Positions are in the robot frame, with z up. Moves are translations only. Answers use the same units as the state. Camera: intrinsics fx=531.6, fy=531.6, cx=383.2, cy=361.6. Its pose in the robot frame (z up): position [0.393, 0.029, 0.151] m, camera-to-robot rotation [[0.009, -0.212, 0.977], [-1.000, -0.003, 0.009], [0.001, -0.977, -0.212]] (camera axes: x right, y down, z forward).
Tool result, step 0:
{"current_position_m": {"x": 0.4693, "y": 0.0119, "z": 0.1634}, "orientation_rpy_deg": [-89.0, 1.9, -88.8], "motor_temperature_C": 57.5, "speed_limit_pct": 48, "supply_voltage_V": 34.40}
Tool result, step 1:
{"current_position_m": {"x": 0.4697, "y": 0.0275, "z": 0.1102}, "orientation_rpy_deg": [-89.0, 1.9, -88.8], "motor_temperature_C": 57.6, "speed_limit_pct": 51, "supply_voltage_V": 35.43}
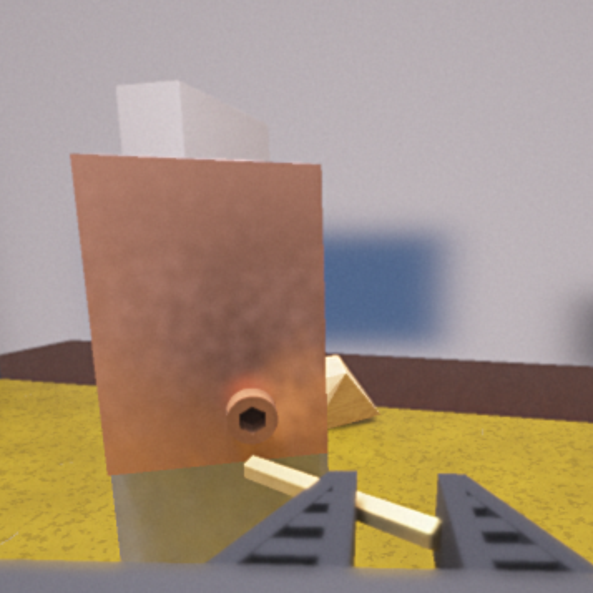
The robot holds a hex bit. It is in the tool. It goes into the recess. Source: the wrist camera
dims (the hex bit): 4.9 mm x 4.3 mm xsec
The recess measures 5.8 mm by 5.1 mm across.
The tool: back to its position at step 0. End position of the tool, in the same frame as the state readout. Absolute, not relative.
{"x": 0.4693, "y": 0.0119, "z": 0.1634}
